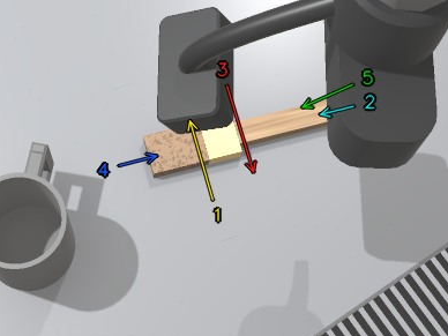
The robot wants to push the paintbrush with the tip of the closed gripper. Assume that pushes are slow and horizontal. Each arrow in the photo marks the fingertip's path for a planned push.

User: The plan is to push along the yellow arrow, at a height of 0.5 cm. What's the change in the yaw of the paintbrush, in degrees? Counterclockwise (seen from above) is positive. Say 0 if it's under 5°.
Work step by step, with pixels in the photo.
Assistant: The push goes from [212, 200] to [190, 121].
In the photo, it goes mostly up.
The center of mass is at [232, 136].
The push's line passes left of the center of mass.
Pushing up, left of the center of mass, turns it clockwise.
Answer: -32
